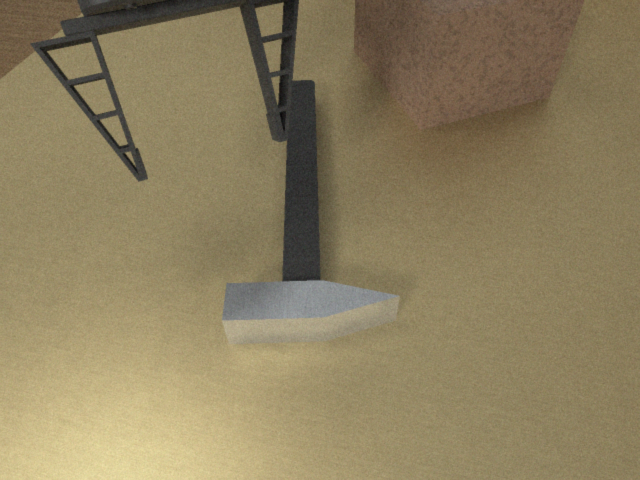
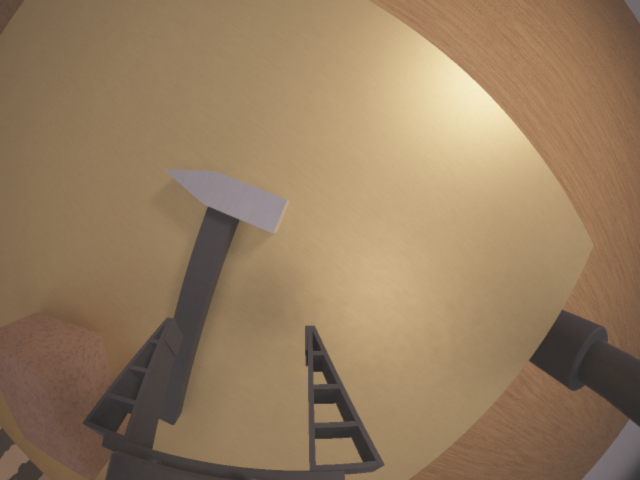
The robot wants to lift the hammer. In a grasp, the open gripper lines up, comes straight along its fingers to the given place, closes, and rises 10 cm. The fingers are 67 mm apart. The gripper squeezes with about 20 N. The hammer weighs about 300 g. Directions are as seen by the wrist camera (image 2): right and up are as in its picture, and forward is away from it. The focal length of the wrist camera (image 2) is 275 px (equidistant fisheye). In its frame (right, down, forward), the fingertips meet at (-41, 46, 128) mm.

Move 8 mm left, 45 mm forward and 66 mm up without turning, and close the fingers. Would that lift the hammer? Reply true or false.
true

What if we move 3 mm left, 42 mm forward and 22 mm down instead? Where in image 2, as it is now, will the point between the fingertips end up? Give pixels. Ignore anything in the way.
(254, 342)

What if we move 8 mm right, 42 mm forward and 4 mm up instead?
(269, 306)
